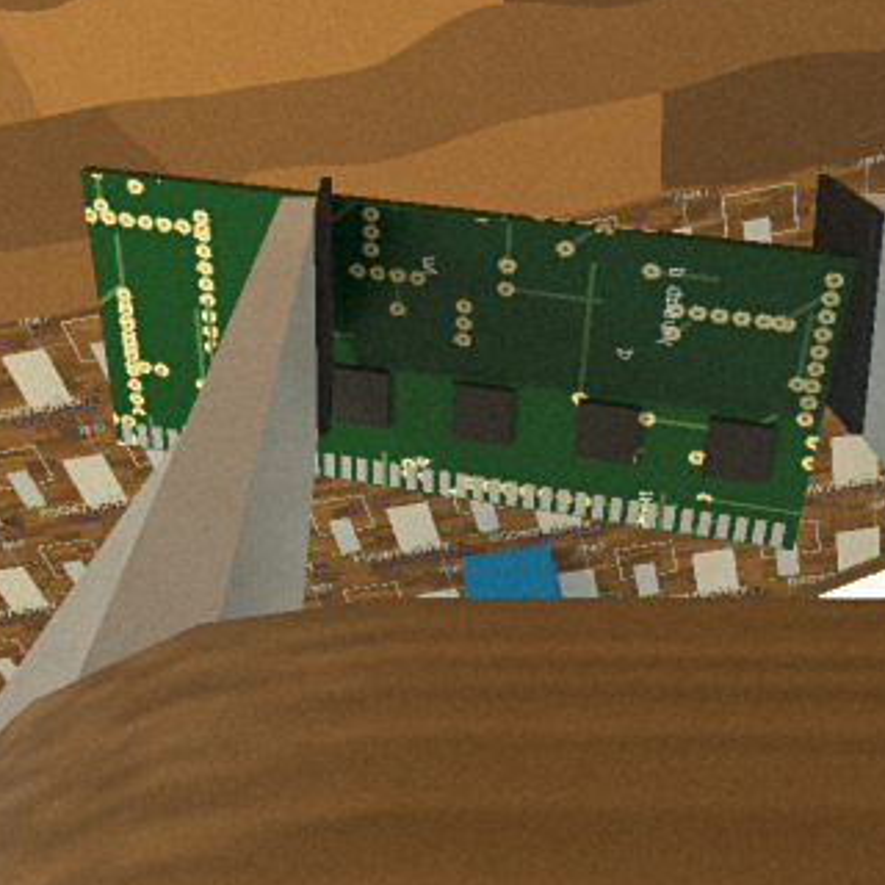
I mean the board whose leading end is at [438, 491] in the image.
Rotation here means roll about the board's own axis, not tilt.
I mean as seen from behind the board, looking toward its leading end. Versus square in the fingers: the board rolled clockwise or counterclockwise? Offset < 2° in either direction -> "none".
Clockwise
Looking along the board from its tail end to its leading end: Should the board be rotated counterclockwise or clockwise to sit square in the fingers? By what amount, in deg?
Counterclockwise, 13.2°
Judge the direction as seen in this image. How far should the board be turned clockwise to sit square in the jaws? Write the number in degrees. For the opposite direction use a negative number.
-13.2
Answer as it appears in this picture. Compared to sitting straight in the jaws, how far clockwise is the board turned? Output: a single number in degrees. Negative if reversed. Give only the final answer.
+13.2
